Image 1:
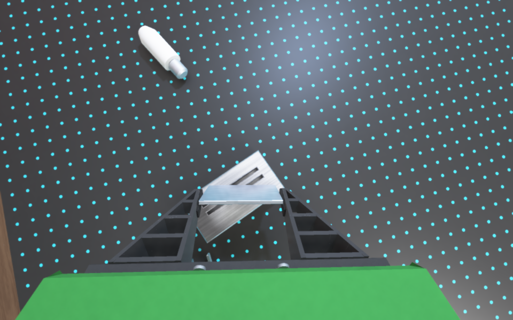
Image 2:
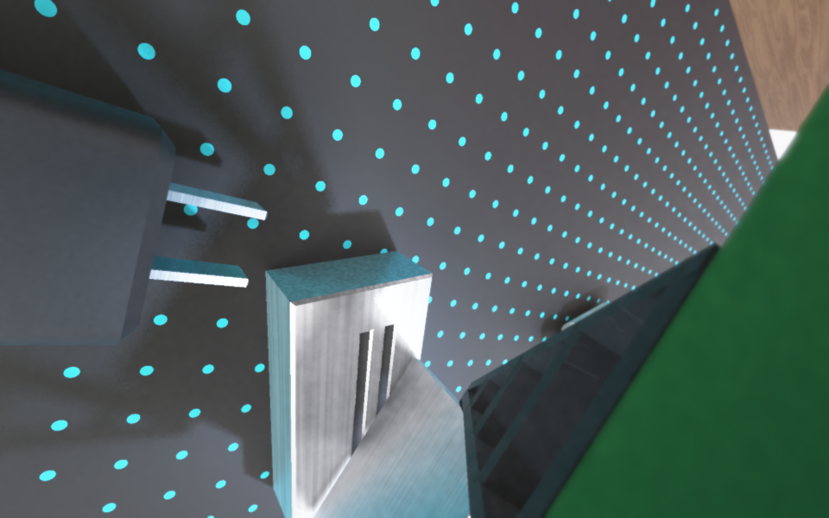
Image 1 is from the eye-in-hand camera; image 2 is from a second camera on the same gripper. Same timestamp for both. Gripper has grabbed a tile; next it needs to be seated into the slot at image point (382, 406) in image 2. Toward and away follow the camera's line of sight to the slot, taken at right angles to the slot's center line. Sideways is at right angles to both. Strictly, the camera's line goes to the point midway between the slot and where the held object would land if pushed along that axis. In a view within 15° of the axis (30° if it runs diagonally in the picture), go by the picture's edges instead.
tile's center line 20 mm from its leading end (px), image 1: [241, 193]
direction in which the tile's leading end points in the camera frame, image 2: [-0.40, -0.23, 0.89]
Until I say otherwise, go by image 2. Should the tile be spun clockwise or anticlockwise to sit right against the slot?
anticlockwise
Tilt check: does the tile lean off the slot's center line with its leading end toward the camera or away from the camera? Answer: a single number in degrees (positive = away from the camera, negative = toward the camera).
14
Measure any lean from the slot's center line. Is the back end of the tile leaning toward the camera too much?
Yes
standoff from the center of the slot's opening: 0.9 mm
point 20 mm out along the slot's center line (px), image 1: [228, 186]
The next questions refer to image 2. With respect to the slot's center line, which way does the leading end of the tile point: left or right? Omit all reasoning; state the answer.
right
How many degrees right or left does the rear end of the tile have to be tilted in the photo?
6° right.
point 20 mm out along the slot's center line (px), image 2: [429, 464]
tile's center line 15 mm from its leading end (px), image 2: [387, 480]
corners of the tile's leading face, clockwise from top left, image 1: [209, 185], [275, 184], [275, 187], [209, 188]
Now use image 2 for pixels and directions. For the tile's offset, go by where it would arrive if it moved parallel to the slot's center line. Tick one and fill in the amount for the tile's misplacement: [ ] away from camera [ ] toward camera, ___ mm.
Away from camera, 4.3 mm
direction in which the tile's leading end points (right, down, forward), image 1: [-0.02, -0.14, 0.99]
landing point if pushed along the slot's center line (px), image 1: [242, 186]
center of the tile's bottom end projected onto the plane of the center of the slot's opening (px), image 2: [365, 435]
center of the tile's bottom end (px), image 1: [242, 186]
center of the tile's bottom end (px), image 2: [366, 437]
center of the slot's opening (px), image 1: [230, 187]
